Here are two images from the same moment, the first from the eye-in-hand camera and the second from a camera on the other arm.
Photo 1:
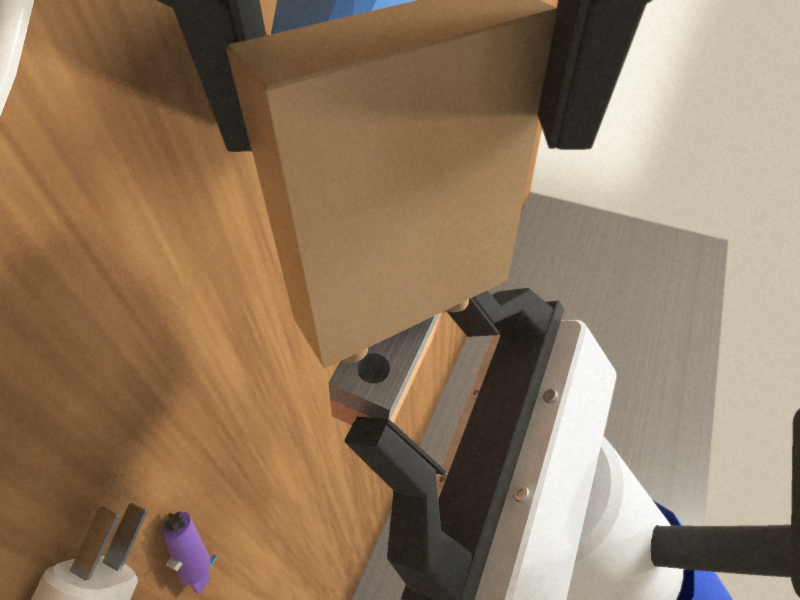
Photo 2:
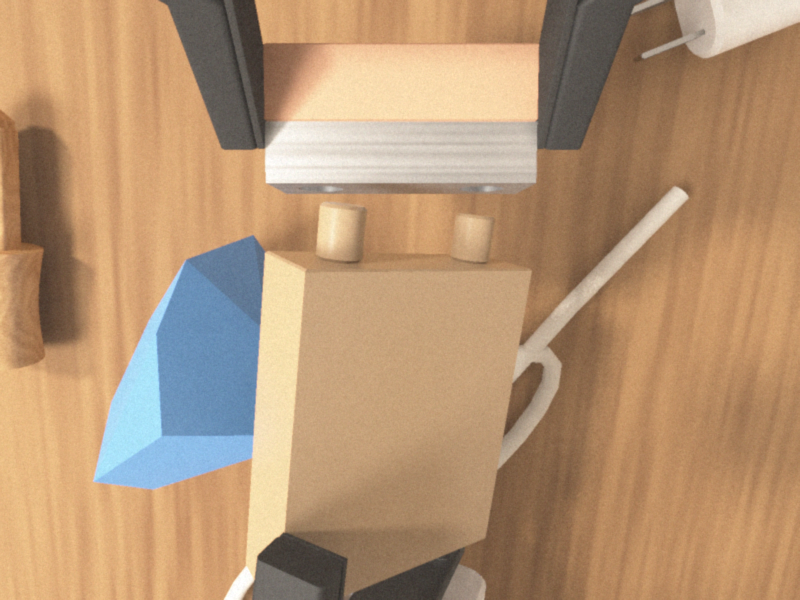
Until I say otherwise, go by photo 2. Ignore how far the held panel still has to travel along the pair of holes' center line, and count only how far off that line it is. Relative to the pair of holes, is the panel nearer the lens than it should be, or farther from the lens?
Nearer

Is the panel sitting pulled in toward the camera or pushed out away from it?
Pulled in toward the camera, 3 mm.

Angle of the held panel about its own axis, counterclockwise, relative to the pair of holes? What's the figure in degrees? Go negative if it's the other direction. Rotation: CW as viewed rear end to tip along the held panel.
-36

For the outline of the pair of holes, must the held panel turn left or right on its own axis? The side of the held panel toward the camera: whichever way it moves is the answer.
Left

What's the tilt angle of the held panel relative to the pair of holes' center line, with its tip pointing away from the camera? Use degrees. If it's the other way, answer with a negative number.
-8

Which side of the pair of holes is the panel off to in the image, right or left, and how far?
Right, 3 mm

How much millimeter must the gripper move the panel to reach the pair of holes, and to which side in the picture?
3 mm to the left

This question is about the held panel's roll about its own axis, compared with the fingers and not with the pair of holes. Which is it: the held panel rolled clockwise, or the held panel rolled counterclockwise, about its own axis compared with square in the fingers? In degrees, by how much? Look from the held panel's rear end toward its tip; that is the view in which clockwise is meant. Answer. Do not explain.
Counterclockwise, 32 degrees
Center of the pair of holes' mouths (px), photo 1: [397, 321]
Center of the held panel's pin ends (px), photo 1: [404, 325]
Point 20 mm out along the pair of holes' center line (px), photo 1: [403, 278]
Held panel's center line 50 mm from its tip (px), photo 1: [402, 157]
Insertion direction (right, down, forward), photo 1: [-0.07, 0.54, 0.84]
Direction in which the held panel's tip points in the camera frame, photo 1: [0.01, 0.67, 0.74]
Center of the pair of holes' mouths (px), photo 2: [401, 189]
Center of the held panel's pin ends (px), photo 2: [416, 209]
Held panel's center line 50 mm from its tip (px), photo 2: [386, 452]
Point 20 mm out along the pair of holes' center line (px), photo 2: [401, 293]
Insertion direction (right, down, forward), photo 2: [0.00, -1.00, -0.08]
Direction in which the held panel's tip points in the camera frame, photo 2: [0.12, -0.97, -0.22]
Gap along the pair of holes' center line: 4 mm
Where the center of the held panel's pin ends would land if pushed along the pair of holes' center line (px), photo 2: [416, 187]
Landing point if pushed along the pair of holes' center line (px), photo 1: [403, 333]
